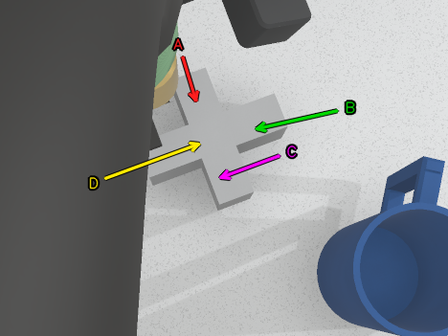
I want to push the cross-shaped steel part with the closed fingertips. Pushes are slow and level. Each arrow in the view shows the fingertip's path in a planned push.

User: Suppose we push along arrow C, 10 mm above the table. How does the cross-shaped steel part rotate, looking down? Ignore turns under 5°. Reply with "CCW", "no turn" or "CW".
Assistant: CW
